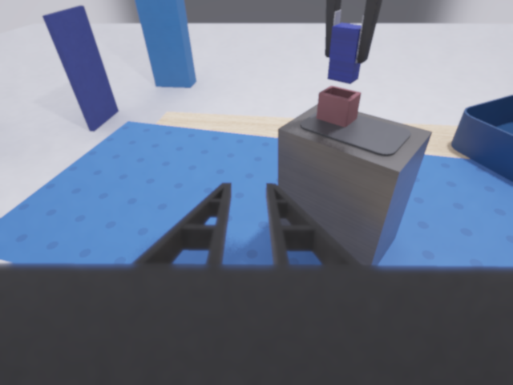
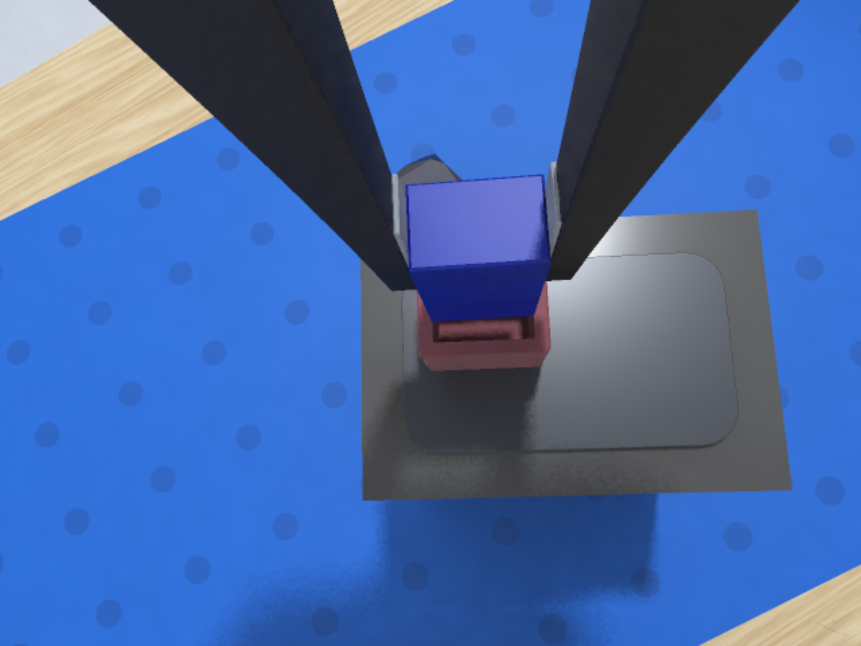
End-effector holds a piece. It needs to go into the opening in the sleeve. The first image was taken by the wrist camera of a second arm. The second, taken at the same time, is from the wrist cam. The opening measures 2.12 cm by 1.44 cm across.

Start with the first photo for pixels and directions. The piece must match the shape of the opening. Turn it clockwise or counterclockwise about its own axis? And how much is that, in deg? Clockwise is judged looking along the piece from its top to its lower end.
clockwise, 1 deg
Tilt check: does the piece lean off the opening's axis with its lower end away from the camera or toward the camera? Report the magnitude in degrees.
0 deg
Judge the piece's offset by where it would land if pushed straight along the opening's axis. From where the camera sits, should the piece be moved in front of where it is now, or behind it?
in front
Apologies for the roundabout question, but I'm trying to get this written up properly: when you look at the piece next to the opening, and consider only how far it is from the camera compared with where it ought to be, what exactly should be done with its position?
Move it closer to the camera
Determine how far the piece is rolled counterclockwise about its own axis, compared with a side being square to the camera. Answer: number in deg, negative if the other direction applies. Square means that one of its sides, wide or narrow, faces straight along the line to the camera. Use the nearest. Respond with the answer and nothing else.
-25
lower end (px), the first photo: (342, 79)
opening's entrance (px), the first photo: (339, 92)
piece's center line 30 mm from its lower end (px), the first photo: (348, 37)
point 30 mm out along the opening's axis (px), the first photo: (345, 52)
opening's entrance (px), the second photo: (482, 306)
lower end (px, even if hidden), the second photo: (480, 286)
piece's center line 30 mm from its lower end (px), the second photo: (477, 238)
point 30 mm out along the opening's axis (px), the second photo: (480, 267)
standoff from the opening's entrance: 9.6 mm
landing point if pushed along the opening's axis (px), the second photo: (481, 298)
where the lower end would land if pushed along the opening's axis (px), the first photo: (340, 91)
